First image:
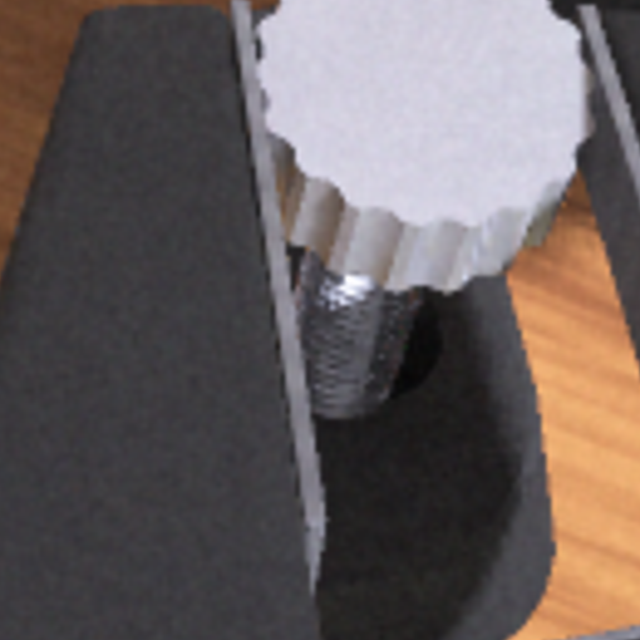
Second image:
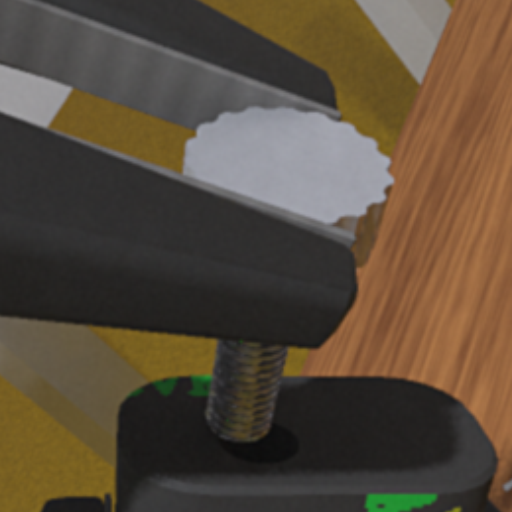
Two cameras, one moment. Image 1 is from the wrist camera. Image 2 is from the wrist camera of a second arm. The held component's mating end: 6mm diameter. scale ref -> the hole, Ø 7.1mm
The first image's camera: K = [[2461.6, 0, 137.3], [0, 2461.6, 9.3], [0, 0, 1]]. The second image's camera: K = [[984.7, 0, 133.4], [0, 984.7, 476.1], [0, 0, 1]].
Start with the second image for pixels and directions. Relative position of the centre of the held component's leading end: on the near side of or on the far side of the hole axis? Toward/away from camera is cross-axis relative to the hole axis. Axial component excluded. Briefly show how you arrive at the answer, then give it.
The second image: leading end at (238, 419), hole at (259, 441)
The first image: leading end at (334, 367), hole at (372, 336)
Let g be the gap along the axis, d the offset away from the second image's camera, and s the offset to the right in the second image
s ≈ -2.0 mm
In the second image it looks 1.7 mm out along the axis: 0.85 g + 0.53 d + 0.01 s = 1.7
In the first image it looks -2.2 mm across the axis (right is positive): -0.98 d + 0.22 s = -2.2
Solving: g = 0.9 mm, d = 1.8 mm
Answer: Far side
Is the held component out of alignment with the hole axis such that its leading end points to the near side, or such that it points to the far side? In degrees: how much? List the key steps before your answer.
If it were straight, the held component would be seen about 59° from end-on
It's seen about 44° from end-on
Its tail end leans 59 - 44 = 15° to the near side, so its leading end points to the far side
Answer: Far side, 15 degrees
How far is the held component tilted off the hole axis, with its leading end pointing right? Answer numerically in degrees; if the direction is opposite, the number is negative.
-4
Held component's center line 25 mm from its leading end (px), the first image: (421, 88)
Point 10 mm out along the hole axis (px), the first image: (350, 246)
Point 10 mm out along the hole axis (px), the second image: (272, 338)
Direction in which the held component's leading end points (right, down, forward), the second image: [-0.05, 0.64, 0.77]
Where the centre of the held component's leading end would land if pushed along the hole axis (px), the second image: (237, 428)
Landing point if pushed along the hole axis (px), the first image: (337, 375)
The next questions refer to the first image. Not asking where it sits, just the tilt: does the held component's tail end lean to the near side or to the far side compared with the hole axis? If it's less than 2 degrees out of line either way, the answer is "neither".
neither
